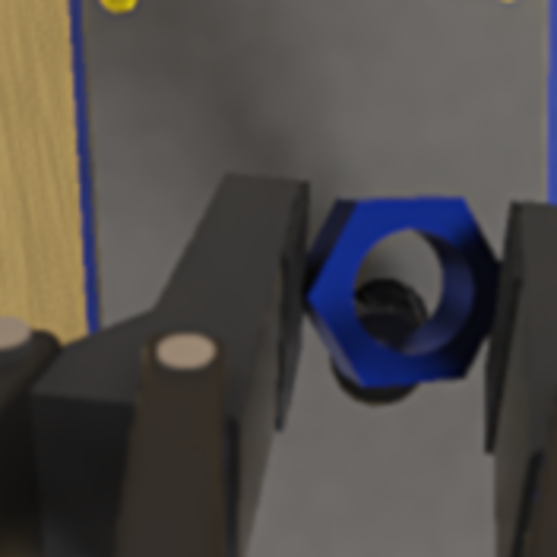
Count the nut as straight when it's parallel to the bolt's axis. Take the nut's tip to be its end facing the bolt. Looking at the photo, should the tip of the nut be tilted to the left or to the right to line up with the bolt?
To the right.
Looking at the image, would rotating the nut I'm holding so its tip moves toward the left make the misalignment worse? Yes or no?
Yes
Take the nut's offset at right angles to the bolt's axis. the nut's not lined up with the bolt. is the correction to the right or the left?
to the left
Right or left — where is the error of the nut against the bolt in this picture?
Right
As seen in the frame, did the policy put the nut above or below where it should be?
Above
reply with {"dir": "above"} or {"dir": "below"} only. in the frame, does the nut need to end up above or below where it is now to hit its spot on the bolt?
{"dir": "below"}
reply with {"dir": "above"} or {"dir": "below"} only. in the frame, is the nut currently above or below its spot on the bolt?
{"dir": "above"}
